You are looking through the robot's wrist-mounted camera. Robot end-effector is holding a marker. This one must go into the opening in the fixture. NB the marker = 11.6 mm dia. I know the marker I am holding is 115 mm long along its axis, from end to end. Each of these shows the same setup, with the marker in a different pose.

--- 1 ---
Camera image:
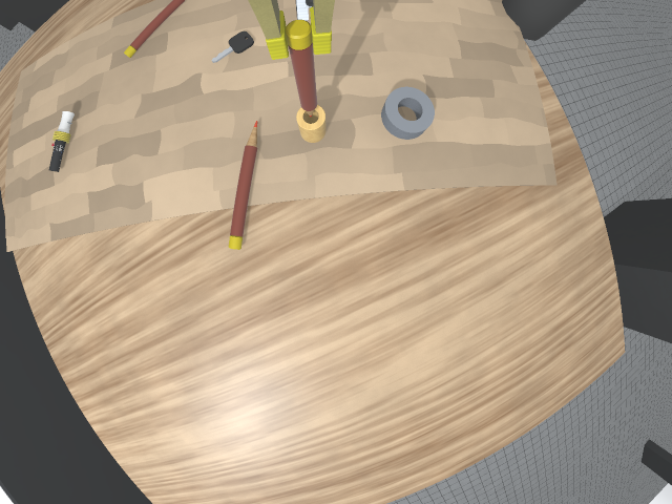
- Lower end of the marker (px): [310, 116]
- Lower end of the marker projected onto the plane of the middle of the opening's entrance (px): [310, 116]
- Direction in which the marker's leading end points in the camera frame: [-0.04, -0.08, 1.00]

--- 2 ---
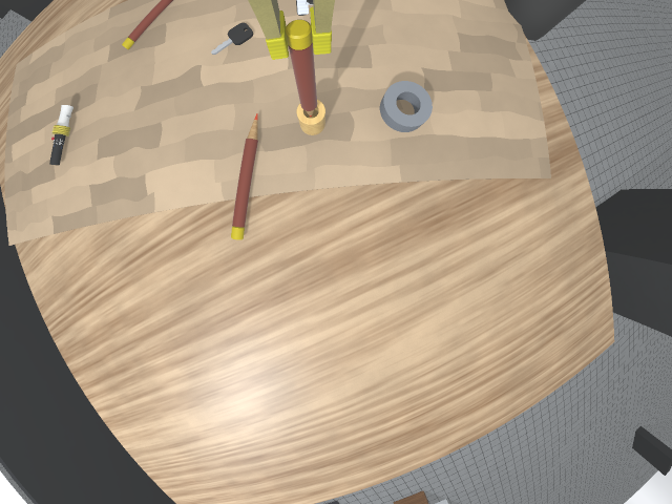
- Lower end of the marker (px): [310, 116]
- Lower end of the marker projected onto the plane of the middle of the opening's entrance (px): [311, 117]
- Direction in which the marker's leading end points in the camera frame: [-0.04, -0.08, 1.00]

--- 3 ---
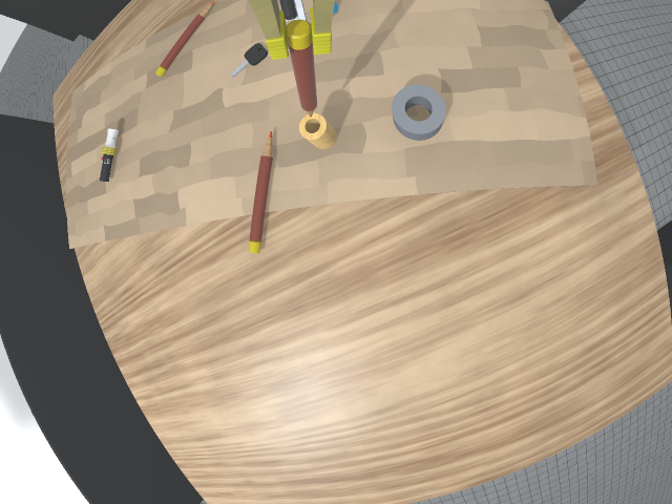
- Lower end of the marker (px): [310, 116]
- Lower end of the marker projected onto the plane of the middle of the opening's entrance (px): [313, 118]
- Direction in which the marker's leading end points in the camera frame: [-0.04, -0.08, 1.00]

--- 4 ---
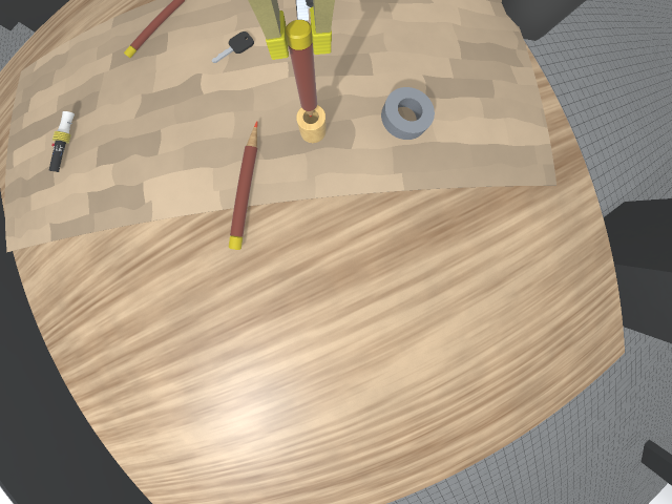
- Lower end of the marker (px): [310, 116]
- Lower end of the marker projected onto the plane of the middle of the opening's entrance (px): [310, 116]
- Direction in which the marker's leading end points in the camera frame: [-0.04, -0.08, 1.00]

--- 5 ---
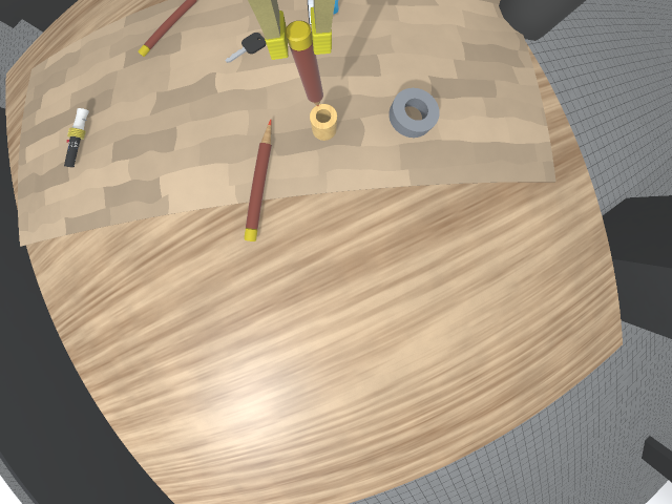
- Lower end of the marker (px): [318, 105]
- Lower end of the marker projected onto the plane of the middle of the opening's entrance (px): [318, 112]
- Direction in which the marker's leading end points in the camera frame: [0.01, -0.16, 0.99]

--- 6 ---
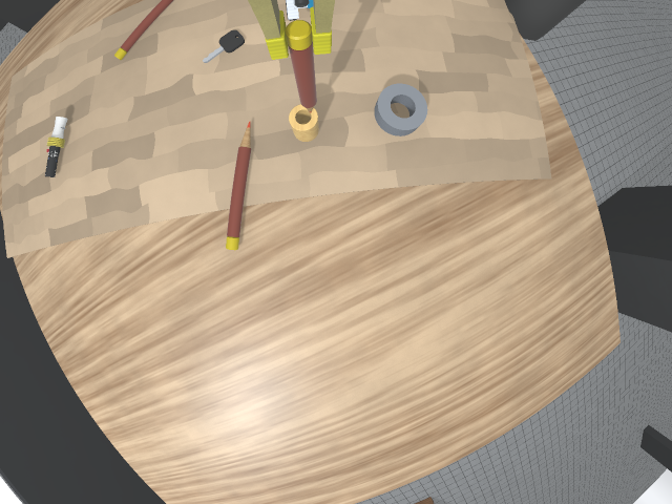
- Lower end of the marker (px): [310, 112]
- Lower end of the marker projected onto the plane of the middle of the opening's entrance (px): [310, 112]
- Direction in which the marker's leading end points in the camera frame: [-0.05, -0.11, 0.99]

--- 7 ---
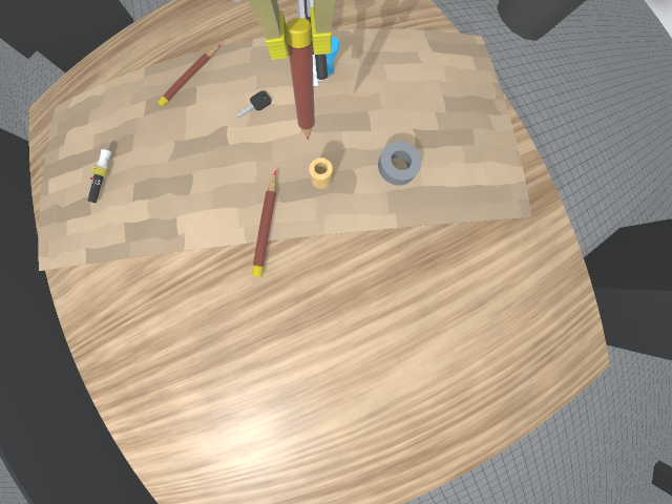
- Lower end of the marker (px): [307, 139]
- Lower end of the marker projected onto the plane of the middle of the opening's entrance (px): [313, 168]
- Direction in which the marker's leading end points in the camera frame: [-0.06, 0.11, 0.99]

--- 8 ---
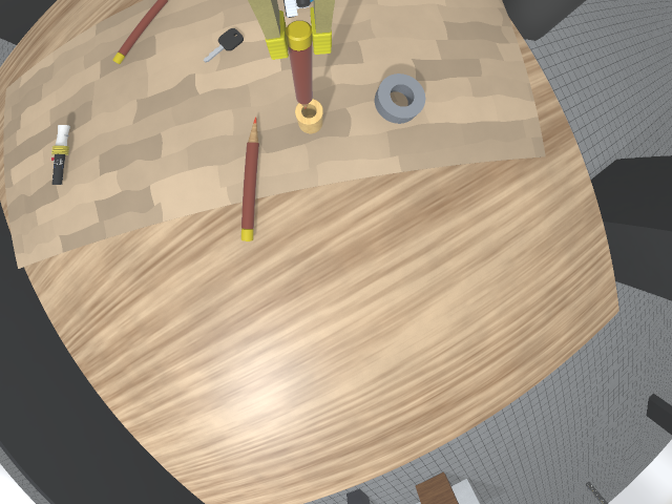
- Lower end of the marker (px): [305, 107]
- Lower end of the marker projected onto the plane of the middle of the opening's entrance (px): [306, 111]
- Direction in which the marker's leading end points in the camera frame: [-0.08, -0.15, 0.99]
